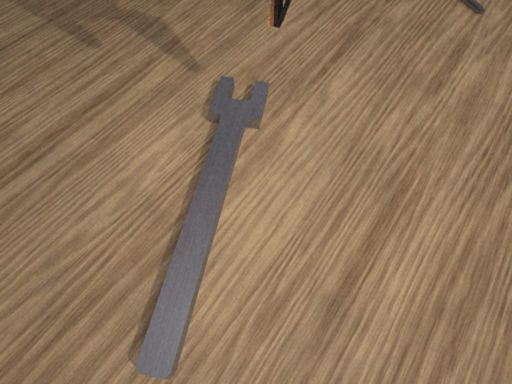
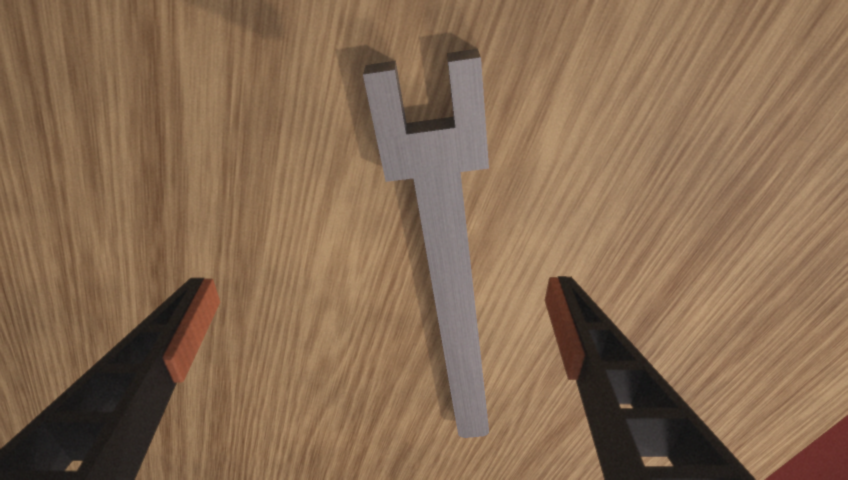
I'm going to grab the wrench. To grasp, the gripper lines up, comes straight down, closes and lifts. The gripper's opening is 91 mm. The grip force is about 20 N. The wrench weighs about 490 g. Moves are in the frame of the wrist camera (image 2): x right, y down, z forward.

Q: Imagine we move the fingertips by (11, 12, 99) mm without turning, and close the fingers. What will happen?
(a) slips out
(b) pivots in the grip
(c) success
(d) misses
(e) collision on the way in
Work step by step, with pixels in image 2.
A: Open fingertips: (327, 295) and (519, 294)
Their height above the table: 21 mm
Way in: clear.
Between the pads: nothing. They close 9 mm short of it.
Answer: d

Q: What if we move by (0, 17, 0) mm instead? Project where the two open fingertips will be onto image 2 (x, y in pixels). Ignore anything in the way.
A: (217, 352) and (546, 350)

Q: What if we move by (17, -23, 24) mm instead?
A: (299, 210) and (579, 209)
